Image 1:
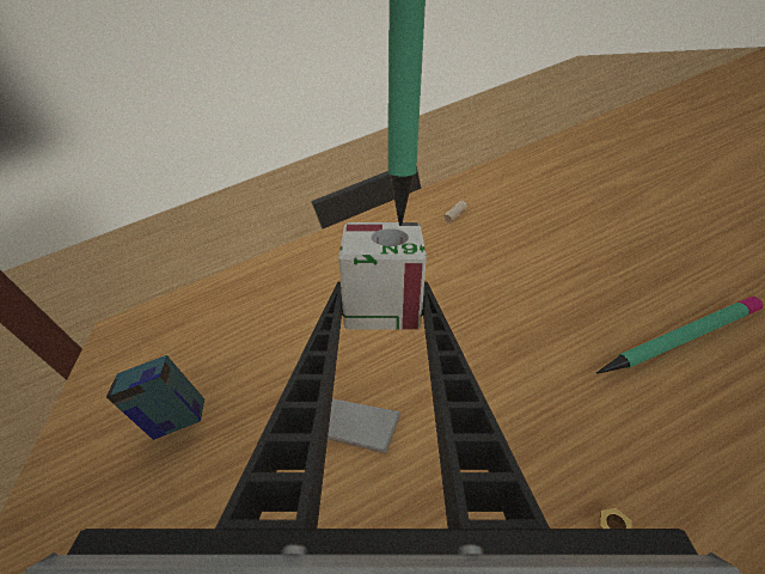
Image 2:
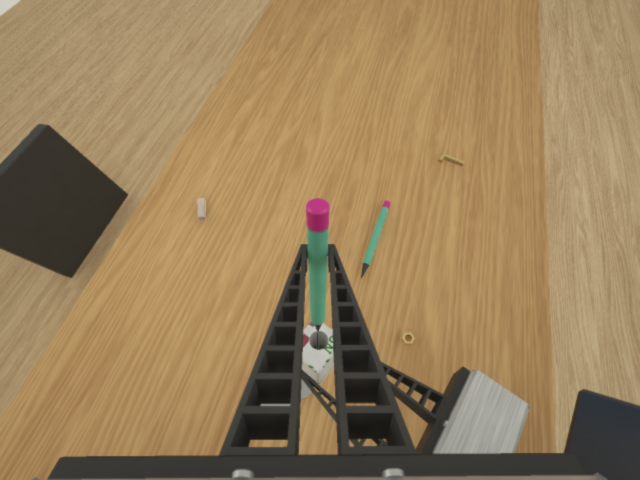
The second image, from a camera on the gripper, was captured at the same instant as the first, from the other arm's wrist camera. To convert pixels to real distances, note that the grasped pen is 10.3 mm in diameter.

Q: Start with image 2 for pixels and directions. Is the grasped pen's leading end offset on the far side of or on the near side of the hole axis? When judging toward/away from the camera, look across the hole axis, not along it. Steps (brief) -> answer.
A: Image 2: leading end at (317, 331), hole at (318, 340)
Image 1: leading end at (400, 225), hole at (389, 237)
Let g be the gap along the axis, d the offset away from image 2's camera, and s the offset to the right in image 2
s ≈ -0.7 mm
In image 2 it looks 6.5 mm out along the axis: 0.38 g + 0.92 d = 6.5
In image 1 it looks 4.5 mm out along the axis: 0.89 g + 0.3 d - 0.35 s = 4.5
Solving: g = 2.8 mm, d = 5.9 mm
Answer: far side
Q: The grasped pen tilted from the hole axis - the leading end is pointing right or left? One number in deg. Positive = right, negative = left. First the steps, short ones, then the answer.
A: Leading end at (317, 331)
50 mm back along its center line: (317, 297)
If it were straight, that would be at (317, 297)
The difference has a component of 0.0 px right
At about 1.59 px/mm, that's 0.0 / 1.59 = 0.0 mm
Its rear end leans asin(0.0 / 50) = 0° that way
Answer: 0
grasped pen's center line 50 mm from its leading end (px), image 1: (404, 80)
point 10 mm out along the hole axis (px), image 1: (390, 213)
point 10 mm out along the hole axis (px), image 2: (318, 334)
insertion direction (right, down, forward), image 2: [0.00, 0.65, 0.76]
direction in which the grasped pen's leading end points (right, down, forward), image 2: [0.00, 0.65, 0.76]
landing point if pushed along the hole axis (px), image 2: (317, 332)
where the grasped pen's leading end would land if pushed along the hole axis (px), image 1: (400, 232)
